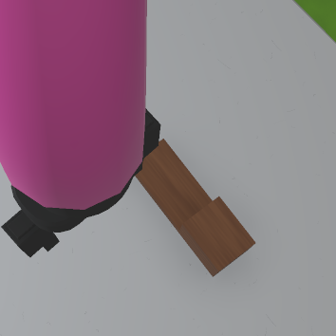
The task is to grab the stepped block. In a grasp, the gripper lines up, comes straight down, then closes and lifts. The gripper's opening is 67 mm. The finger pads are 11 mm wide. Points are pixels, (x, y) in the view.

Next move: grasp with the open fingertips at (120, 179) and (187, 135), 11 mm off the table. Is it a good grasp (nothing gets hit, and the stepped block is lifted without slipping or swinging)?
Yes.
